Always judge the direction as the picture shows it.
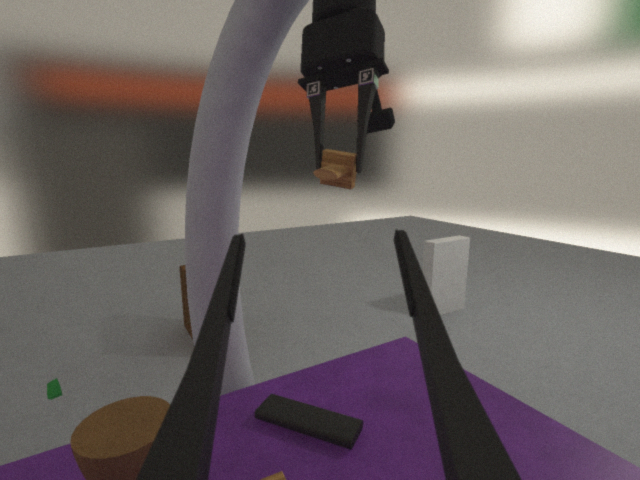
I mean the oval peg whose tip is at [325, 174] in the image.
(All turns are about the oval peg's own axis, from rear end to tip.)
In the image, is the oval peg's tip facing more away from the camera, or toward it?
Toward
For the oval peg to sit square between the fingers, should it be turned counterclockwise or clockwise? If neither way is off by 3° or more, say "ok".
Counterclockwise
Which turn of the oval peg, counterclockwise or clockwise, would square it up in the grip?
Counterclockwise
